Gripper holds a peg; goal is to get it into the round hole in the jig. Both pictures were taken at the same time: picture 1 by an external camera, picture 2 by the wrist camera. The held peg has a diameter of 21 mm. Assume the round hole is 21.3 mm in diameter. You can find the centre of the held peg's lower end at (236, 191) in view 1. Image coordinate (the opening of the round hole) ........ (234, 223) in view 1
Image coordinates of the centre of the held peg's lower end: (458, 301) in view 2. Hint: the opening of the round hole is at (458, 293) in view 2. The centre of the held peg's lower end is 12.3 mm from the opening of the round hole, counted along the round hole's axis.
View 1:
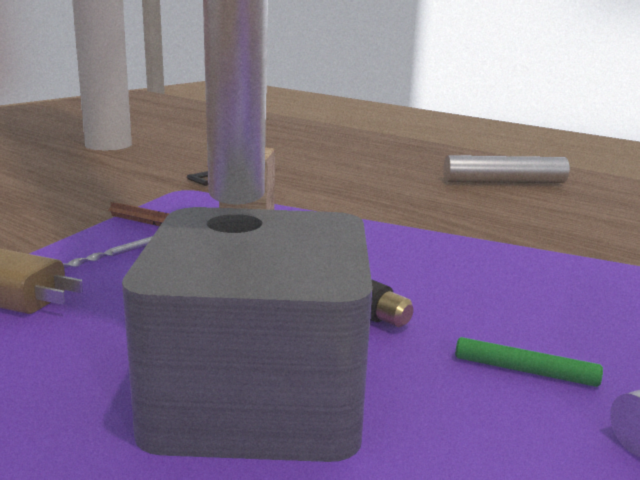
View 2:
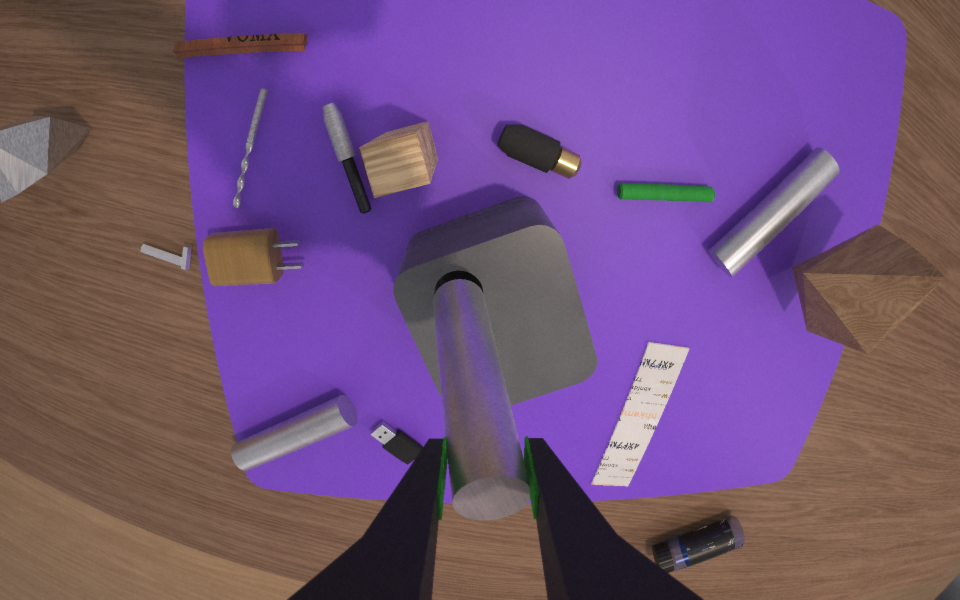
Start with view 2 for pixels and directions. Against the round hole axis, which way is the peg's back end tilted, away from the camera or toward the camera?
Away

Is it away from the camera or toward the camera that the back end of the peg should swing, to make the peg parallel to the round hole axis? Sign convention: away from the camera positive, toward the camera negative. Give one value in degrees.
-9
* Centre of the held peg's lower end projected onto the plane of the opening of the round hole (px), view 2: (458, 289)
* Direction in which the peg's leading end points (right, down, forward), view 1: [-0.06, 0.85, 0.52]
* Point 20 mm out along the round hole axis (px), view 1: (233, 172)
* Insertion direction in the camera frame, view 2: [-0.03, -0.40, 0.92]
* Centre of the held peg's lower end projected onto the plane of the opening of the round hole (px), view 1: (236, 221)
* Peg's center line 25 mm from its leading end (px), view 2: (464, 338)
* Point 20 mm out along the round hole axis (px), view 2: (458, 313)

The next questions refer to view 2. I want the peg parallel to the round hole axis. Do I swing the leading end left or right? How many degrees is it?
5° right

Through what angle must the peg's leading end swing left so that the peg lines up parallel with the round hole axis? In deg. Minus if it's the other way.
-5

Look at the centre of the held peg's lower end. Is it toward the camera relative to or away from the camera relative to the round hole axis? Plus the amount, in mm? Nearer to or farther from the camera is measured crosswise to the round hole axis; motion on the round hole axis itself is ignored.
2 mm toward

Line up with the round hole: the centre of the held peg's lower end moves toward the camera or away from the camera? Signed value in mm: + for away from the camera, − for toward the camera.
2
